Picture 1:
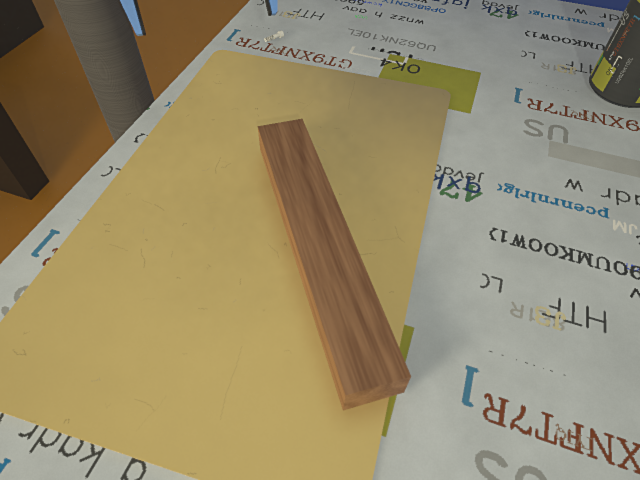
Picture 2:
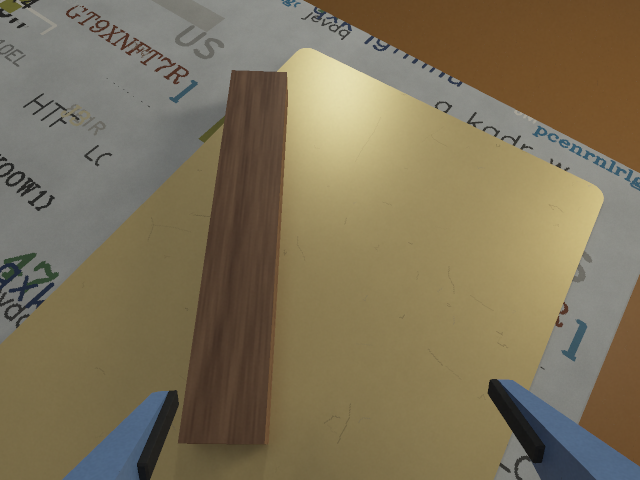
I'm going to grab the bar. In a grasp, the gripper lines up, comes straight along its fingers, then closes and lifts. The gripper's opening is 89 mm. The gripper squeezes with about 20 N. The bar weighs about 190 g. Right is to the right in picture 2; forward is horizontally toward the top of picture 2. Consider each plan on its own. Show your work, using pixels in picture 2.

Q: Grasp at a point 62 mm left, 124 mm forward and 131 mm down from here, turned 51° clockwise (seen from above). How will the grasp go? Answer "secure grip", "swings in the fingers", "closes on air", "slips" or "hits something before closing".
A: Open fingertips: [195, 185] and [270, 272]
Their height above the table: 5 mm
Way in: a finger hits the bar at [234, 285].
Answer: hits something before closing

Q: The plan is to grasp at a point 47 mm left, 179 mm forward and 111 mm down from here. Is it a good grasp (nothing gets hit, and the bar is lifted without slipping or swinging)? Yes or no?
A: Open fingertips: [191, 145] and [317, 145]
Their height above the table: 25 mm
Way in: clear.
The fingers overlap it by 7 mm from their tips.
Width at the pads: 43 mm
Once gripped, the pads press on it head-on.
Weight: about 190 g
Center of mass: [247, 227]
The pads can hold that.
Answer: Yes

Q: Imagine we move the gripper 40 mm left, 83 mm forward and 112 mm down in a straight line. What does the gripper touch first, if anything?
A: Path of the gripper's tip: [336, 391] to [256, 270]
Height above the table: 136 mm to 24 mm
Nothing is in the way.
Answer: Nothing
